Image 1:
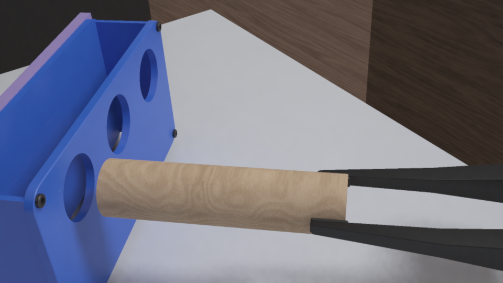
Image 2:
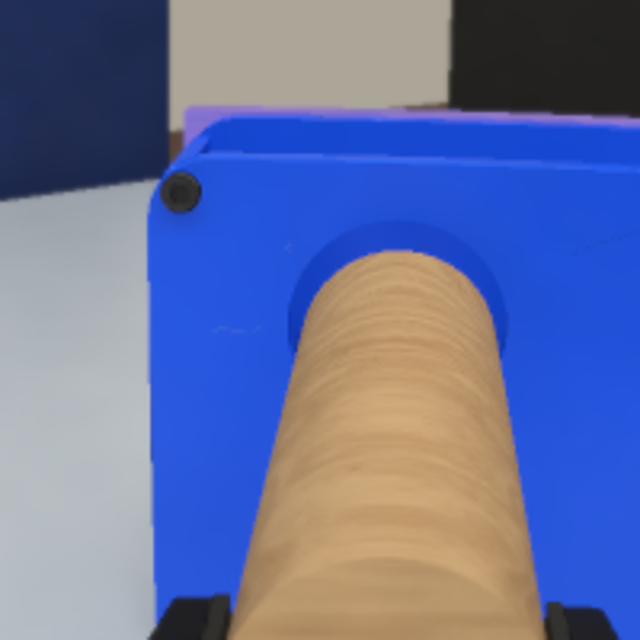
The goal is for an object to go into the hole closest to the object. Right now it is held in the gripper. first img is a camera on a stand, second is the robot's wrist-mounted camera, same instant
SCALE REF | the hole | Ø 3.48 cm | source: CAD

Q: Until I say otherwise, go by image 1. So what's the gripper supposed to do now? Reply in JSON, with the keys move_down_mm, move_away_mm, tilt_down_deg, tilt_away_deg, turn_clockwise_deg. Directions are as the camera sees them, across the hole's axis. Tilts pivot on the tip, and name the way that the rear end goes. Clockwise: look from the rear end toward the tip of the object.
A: {"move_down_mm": 1.2, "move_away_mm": 0.6, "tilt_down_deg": 0, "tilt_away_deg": 0, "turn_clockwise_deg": 0}
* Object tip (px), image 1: (108, 187)
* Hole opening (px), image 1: (79, 187)
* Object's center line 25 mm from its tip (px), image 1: (156, 191)
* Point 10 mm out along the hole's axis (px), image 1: (98, 189)
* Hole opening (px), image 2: (397, 327)
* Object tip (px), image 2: (398, 345)
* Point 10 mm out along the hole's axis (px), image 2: (396, 344)
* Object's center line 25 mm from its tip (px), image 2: (396, 395)
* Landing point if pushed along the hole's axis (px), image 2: (399, 319)
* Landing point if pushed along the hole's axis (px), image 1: (79, 185)
